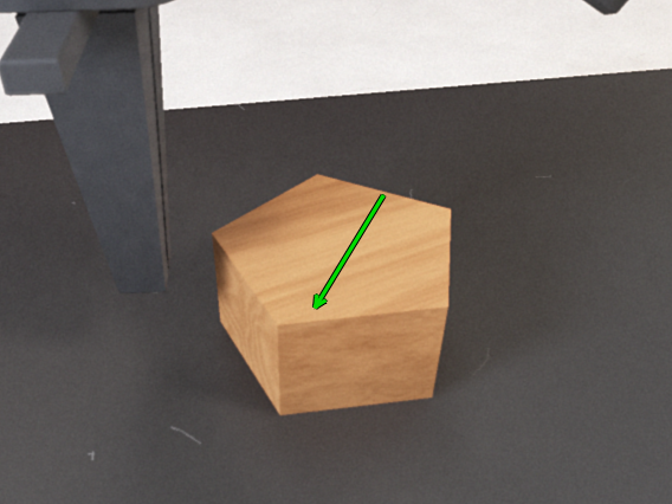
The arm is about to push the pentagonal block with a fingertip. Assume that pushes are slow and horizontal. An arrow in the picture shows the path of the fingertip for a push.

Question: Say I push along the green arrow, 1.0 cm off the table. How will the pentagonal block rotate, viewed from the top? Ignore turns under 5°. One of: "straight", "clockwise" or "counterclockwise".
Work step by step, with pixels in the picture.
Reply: The push goes from [382, 196] to [315, 306].
In the picture, it goes mostly down.
The center of mass is at [338, 291]. Projected to the push's height, it's at [337, 309].
The push's line passes left of the center of mass.
Pushing down, left of the center of mass, turns it counterclockwise.
Answer: counterclockwise
